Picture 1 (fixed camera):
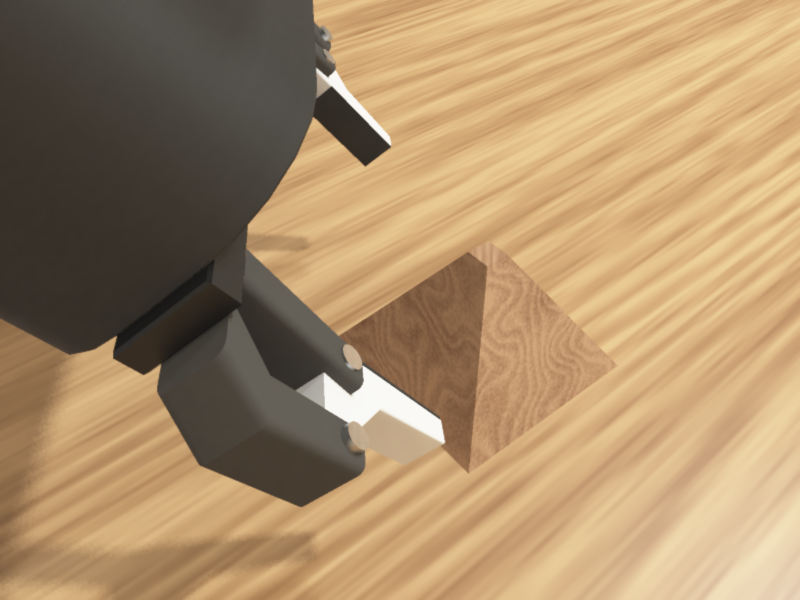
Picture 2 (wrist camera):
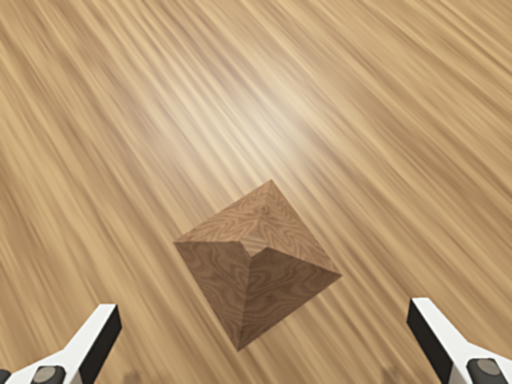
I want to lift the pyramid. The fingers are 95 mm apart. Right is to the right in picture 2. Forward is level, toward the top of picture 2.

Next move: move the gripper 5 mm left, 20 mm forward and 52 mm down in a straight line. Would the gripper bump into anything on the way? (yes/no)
yes
